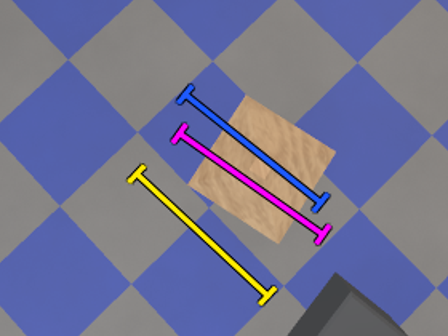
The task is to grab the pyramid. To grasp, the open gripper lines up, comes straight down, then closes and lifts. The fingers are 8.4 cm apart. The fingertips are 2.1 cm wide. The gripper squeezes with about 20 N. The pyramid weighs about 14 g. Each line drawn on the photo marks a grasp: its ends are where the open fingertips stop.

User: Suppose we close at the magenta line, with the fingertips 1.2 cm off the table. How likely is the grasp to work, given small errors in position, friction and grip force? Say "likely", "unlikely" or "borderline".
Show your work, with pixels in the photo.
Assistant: Open fingertips: (179, 133) and (322, 234)
Way in: clear.
The fingers overlap it by 0.8 cm from their tips.
They meet a corner or a slope.
That's too steep for friction to hold.
Answer: unlikely
